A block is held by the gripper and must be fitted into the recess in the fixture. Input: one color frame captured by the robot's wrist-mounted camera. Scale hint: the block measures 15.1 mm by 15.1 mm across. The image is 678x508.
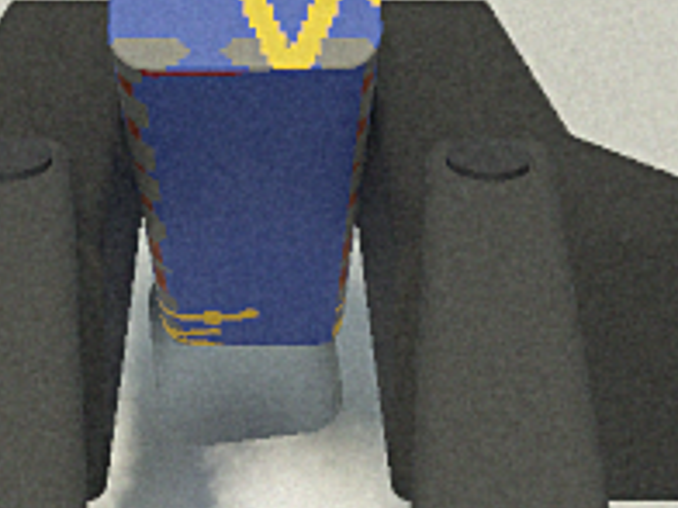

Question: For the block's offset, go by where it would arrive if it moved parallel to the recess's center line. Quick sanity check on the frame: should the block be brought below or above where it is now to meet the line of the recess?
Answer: Below
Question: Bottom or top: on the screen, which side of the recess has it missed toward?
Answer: top
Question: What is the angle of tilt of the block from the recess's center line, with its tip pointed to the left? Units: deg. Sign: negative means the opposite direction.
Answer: -1.2
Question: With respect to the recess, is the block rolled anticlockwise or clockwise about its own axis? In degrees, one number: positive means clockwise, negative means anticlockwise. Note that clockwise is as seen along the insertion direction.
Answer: 7.1
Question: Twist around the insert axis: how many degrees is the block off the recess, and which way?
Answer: 7.1°, clockwise
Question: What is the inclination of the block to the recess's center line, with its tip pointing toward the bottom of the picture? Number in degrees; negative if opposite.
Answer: -0.2
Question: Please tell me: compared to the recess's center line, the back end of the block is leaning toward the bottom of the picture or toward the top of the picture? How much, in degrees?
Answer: 0.2 degrees down
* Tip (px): [252, 257]
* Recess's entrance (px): [244, 347]
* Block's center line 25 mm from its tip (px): [250, 152]
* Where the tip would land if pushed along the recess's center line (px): [249, 338]
